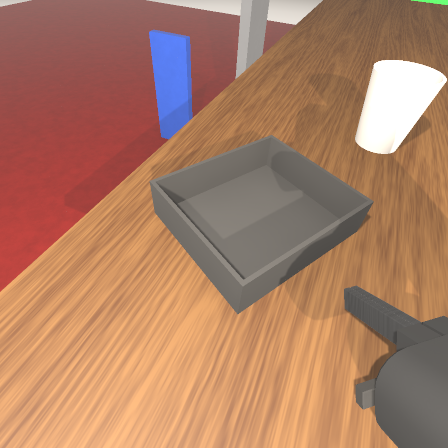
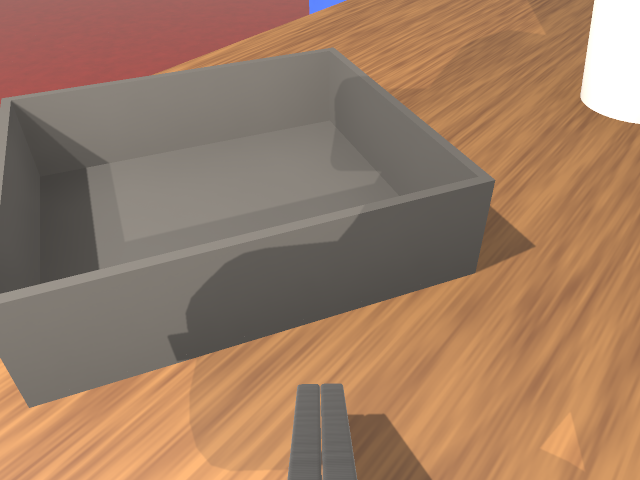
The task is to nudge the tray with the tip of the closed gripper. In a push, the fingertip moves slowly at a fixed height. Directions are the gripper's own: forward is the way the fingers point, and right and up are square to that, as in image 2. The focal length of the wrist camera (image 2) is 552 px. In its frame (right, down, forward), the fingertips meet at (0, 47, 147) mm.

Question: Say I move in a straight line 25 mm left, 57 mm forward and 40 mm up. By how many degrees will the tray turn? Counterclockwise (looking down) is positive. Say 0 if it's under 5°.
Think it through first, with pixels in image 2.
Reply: The push goes from (320, 416) to (248, 250).
In image 2, it goes mostly up.
The center of mass is at (224, 194). Projected to the push's height, it's at (223, 190).
The push's line passes through the center of mass.
Pushing up, through the center of mass, slides it with almost no turn.
Answer: 0

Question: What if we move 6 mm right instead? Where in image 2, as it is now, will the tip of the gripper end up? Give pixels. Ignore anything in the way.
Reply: (341, 416)

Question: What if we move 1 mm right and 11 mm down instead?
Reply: (324, 456)

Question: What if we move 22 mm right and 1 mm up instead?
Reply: (402, 411)

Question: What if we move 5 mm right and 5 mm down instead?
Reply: (339, 434)
